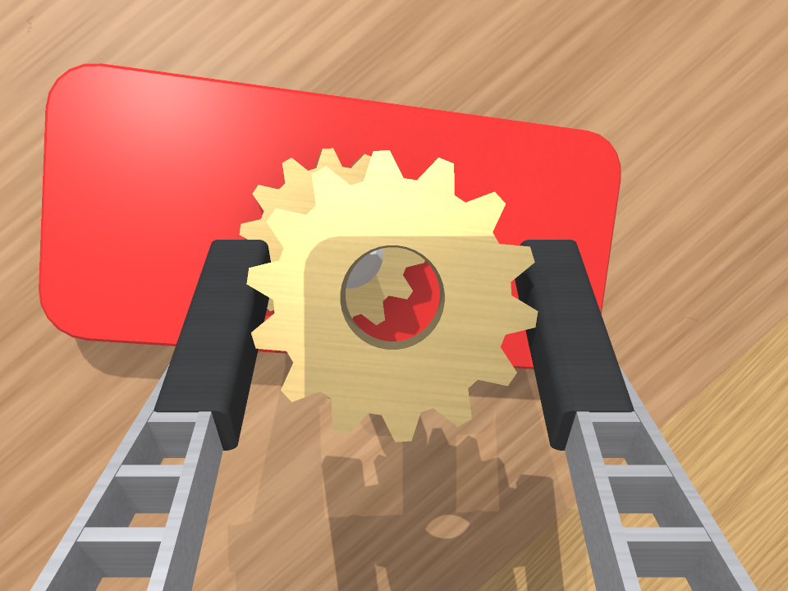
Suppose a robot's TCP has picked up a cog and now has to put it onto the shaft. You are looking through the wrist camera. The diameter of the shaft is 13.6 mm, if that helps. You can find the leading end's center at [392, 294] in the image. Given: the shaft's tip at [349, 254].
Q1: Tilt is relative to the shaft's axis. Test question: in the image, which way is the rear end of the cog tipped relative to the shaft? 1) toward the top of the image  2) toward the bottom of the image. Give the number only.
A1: 1
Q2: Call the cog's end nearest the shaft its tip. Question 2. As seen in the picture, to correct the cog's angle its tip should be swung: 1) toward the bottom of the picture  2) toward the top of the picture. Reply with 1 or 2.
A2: 2
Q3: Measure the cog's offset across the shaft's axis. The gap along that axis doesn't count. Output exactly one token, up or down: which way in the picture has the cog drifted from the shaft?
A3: down
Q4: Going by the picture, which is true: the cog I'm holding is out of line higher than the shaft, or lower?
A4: lower
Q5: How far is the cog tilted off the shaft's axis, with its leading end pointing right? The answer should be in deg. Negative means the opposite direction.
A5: +10
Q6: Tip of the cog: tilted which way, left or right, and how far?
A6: 10° to the right
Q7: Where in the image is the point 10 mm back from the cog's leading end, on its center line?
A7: [392, 297]
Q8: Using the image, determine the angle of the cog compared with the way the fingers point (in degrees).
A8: 40°
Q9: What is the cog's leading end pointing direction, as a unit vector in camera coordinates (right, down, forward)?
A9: [0.00, -0.05, 1.00]
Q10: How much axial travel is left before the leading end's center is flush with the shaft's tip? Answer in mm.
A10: Hard to tell from nearly end-on: probably 2 to 15 mm. A look from the side would help.
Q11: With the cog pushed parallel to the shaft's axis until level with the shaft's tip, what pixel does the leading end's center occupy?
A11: [381, 285]
